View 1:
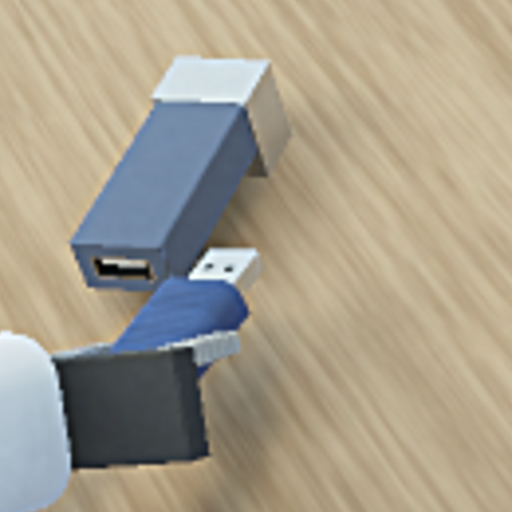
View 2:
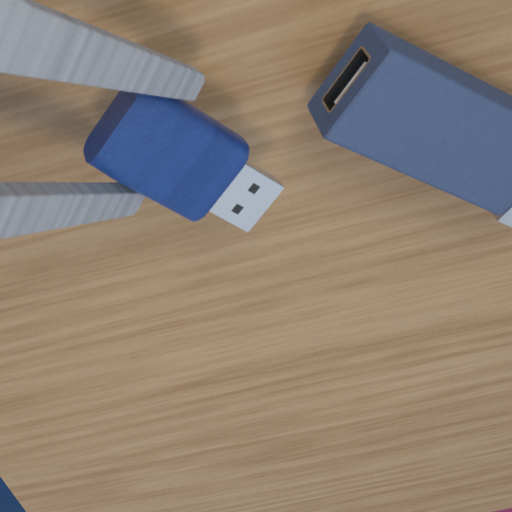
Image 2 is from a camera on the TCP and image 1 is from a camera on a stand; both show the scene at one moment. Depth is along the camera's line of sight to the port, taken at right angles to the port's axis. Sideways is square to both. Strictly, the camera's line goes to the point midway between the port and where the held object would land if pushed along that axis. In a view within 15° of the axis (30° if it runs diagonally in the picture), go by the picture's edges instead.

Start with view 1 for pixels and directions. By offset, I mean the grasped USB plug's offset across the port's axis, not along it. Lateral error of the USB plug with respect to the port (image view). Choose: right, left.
Right

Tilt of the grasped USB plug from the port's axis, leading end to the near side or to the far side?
near side

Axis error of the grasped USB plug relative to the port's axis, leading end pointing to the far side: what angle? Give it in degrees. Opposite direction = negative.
-5

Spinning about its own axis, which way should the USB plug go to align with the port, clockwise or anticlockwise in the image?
It should go clockwise.

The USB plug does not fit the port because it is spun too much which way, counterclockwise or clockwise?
counterclockwise

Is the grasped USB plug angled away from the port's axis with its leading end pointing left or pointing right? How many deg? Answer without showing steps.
right, 7°

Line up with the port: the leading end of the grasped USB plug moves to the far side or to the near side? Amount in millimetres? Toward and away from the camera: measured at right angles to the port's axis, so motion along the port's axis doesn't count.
far side, 22.4 mm

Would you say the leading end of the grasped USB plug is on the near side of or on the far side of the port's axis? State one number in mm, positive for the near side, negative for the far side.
22.4
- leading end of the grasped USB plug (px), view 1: [238, 258]
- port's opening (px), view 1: [123, 268]
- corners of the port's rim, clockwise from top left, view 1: [92, 258], [147, 261], [153, 279], [99, 275]
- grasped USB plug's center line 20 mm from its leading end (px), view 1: [186, 323]
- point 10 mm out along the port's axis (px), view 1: [103, 301]
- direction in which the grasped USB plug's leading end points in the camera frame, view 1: [0.35, -0.67, 0.65]
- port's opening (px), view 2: [345, 79]
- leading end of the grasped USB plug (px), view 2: [263, 205]
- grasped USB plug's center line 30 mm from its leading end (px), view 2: [144, 137]
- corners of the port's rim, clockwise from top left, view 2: [361, 47], [369, 59], [329, 111], [323, 99]
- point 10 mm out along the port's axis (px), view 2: [302, 59]
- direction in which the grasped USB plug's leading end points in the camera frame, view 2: [0.81, 0.44, 0.40]
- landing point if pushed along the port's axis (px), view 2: [271, 208]
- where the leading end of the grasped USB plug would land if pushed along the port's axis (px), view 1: [242, 251]

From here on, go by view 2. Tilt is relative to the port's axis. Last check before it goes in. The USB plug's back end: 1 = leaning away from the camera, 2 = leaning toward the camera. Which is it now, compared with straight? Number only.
2
